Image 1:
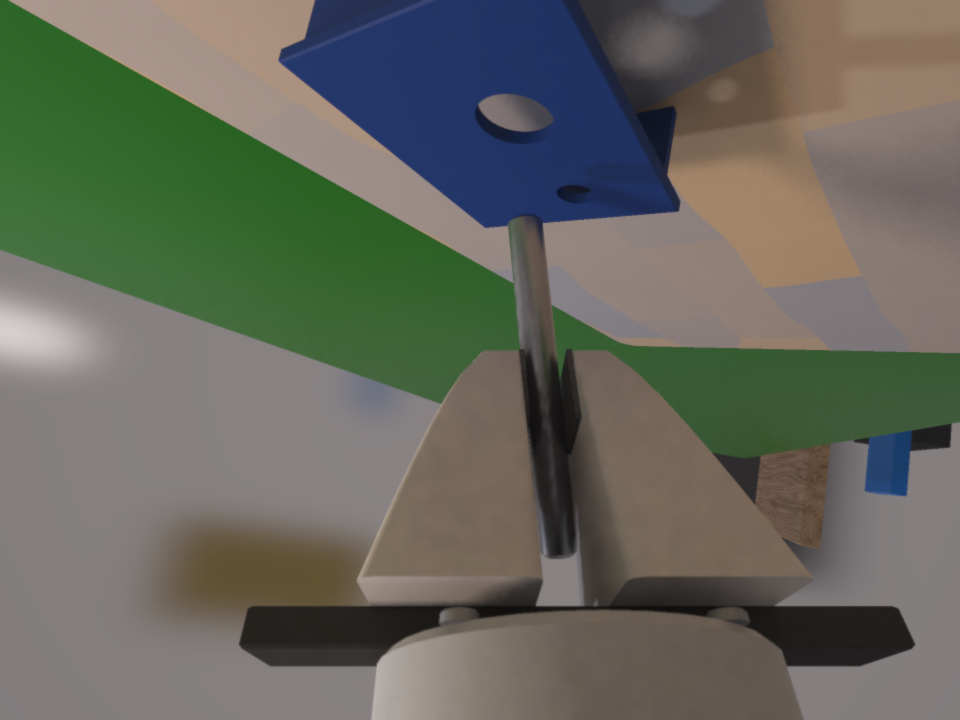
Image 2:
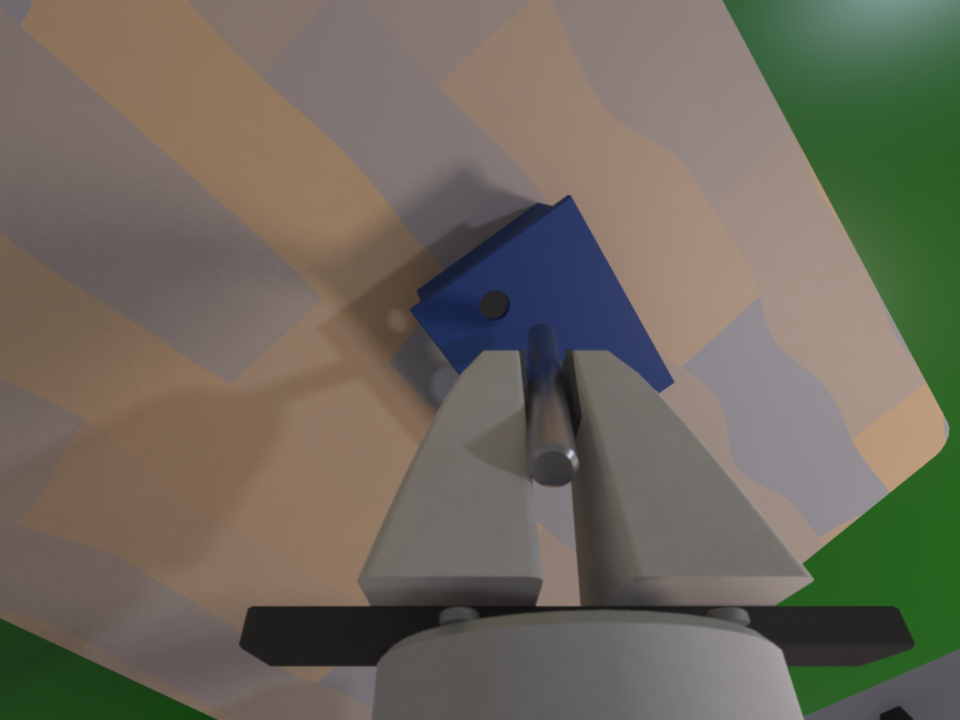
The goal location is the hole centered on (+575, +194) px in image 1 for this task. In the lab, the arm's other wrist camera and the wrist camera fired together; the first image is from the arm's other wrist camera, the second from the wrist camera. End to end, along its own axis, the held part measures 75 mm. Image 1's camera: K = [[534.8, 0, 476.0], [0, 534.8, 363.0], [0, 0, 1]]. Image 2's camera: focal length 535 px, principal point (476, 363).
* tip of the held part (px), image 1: (524, 218)
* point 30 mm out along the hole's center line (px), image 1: (554, 312)
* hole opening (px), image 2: (494, 305)
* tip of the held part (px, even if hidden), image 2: (541, 336)
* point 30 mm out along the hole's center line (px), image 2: (521, 335)
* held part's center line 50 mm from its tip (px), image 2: (547, 405)
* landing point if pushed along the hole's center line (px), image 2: (529, 324)
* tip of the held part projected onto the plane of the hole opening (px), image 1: (533, 172)
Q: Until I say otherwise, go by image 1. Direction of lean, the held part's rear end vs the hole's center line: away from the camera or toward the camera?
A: away
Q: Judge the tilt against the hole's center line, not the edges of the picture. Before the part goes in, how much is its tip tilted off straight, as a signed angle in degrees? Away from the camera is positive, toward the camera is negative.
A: -2.6°
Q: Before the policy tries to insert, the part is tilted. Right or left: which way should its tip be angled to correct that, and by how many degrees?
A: Right, 16.0 degrees
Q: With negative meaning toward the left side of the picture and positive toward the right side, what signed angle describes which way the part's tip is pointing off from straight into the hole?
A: -16.0°
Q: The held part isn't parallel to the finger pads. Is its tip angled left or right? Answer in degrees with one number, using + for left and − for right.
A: 5.1
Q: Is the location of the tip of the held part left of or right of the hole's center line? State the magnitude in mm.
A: left, 11 mm
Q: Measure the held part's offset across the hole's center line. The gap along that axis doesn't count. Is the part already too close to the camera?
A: Yes
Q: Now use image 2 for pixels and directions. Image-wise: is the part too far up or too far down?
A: Too far down
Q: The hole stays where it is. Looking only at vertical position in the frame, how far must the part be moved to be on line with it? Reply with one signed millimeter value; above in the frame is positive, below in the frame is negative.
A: +7 mm
